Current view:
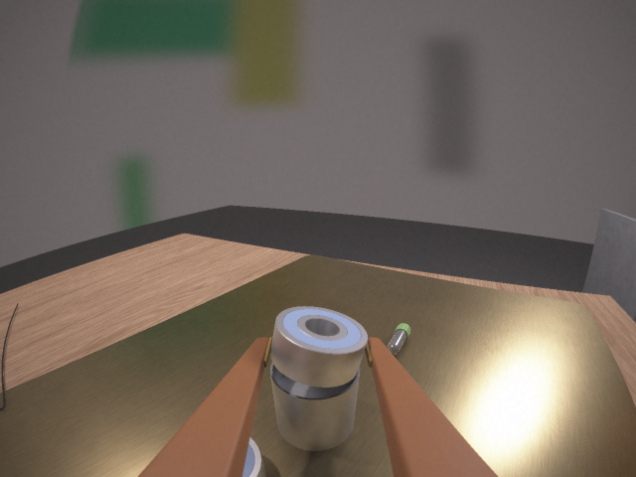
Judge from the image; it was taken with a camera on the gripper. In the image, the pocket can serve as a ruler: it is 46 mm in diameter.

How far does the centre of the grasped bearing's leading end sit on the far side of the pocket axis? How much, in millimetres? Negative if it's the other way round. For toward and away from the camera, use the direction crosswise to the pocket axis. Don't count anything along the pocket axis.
-4.3
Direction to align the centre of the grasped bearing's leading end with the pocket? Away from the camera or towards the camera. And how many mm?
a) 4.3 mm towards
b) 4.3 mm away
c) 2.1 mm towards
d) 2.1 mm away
b
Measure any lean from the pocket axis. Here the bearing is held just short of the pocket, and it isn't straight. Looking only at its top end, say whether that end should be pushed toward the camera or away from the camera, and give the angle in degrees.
Toward the camera, 5°
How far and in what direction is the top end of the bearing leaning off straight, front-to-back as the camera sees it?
5° away from the camera
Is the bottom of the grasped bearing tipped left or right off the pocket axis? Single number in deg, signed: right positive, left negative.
-11
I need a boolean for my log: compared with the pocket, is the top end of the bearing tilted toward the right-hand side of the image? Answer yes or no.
yes
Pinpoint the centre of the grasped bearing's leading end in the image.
(314, 358)
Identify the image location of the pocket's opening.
(315, 367)
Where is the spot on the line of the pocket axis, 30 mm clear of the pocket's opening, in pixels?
(314, 322)
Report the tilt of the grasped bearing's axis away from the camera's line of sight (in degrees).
56 deg
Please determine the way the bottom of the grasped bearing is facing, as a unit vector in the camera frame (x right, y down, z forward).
[-0.20, 0.96, 0.18]
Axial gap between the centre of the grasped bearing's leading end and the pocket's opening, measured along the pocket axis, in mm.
10.3 mm
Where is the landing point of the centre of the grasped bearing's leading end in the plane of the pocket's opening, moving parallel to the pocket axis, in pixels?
(314, 372)
